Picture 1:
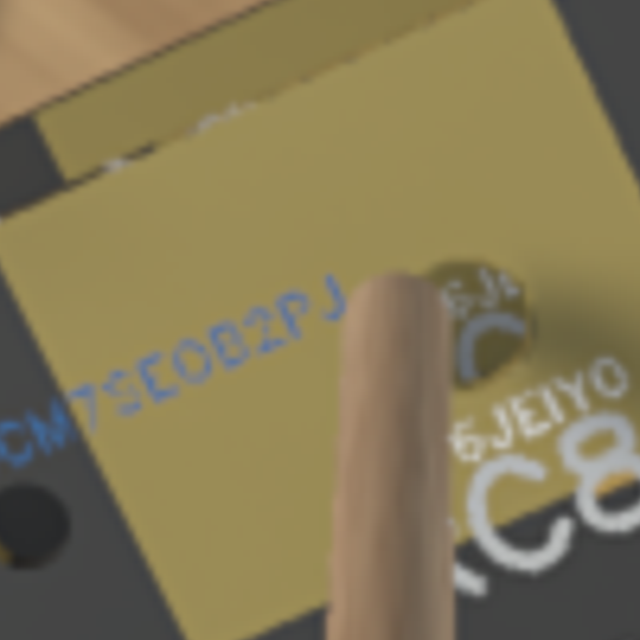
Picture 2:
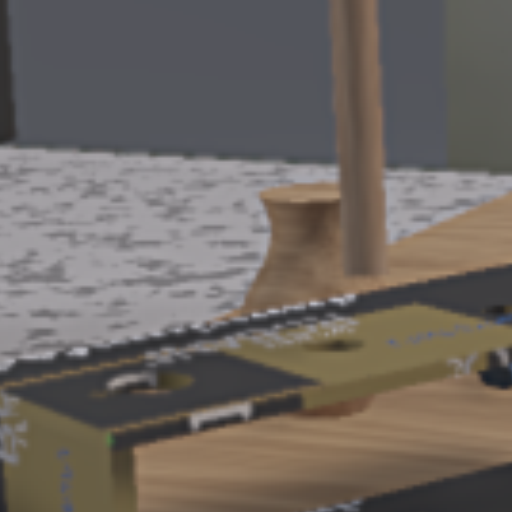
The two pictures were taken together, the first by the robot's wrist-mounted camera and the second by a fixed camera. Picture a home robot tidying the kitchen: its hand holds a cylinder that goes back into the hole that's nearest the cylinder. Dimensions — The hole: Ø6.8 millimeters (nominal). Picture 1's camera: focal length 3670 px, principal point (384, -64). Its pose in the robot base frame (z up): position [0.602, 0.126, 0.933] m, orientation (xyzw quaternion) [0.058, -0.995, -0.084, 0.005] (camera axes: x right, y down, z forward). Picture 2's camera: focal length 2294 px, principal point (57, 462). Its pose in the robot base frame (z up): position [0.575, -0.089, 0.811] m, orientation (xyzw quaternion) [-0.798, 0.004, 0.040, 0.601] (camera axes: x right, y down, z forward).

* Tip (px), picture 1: (397, 320)
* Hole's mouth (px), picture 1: (465, 327)
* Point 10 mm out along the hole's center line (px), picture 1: (469, 383)
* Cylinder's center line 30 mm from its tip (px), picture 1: (391, 611)
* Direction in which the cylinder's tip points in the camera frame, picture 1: [0.01, -0.31, 0.95]
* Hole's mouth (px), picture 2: (333, 344)
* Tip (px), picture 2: (366, 275)
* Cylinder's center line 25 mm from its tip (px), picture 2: (355, 57)
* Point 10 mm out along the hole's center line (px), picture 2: (330, 261)
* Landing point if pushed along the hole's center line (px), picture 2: (368, 347)
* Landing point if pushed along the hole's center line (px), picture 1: (396, 276)
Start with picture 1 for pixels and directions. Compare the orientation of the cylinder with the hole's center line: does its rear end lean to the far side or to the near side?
Far side
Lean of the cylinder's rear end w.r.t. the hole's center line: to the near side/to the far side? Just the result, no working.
Far side
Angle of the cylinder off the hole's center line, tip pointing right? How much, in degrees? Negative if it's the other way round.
1
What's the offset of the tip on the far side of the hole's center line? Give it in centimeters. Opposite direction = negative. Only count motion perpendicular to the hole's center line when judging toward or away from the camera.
-0.29
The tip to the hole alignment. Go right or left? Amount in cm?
Right, 0.34 cm
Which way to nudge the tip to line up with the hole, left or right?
Right
